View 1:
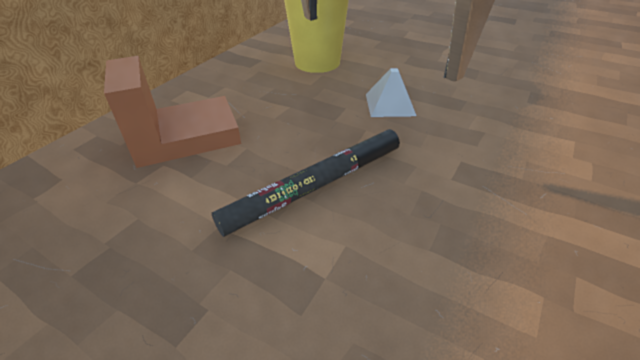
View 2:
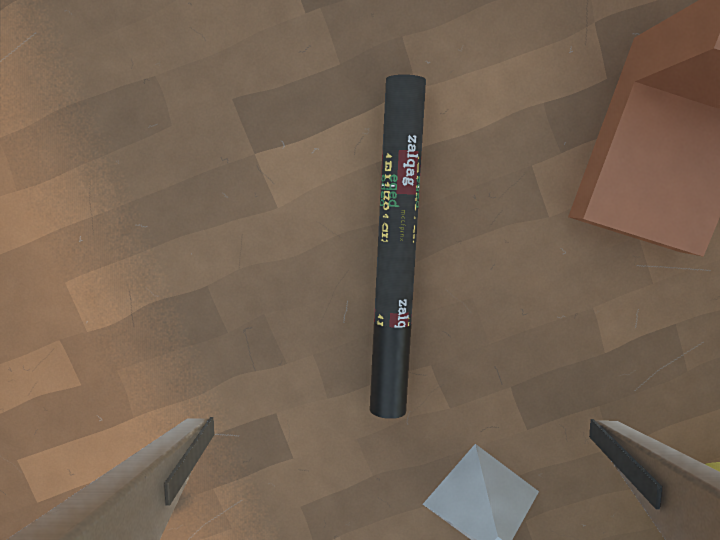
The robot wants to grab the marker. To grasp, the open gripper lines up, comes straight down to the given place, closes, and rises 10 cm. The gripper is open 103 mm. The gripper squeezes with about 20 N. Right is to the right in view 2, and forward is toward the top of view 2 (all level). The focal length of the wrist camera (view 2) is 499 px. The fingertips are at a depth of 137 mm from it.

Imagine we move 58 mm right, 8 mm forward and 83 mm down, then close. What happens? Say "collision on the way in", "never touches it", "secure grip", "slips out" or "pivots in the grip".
collision on the way in

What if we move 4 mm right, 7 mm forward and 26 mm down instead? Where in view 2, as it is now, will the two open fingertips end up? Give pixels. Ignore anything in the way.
[249, 367] and [568, 369]

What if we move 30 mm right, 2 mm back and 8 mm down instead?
[325, 420] and [681, 422]
